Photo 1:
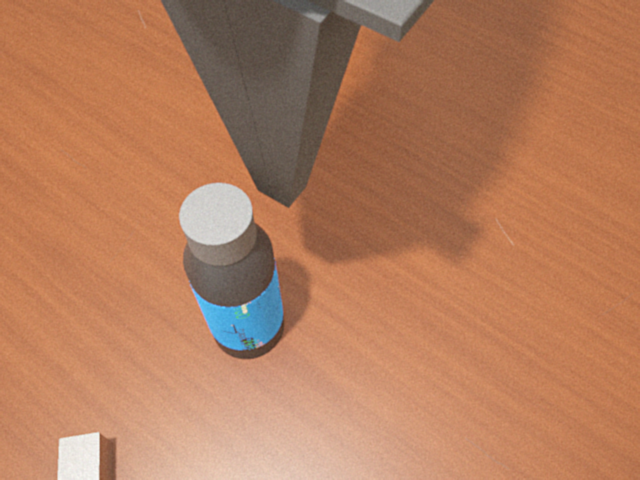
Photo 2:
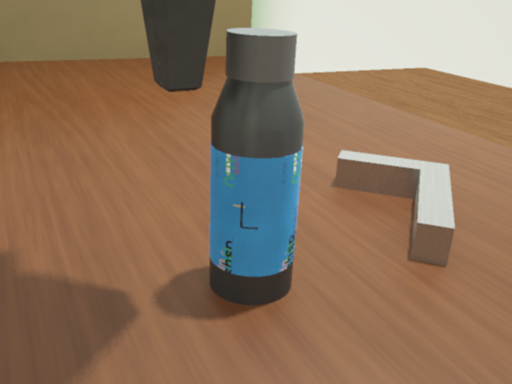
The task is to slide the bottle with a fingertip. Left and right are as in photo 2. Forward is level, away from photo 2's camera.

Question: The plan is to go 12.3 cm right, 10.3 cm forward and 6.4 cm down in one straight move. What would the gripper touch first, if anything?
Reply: The bottle
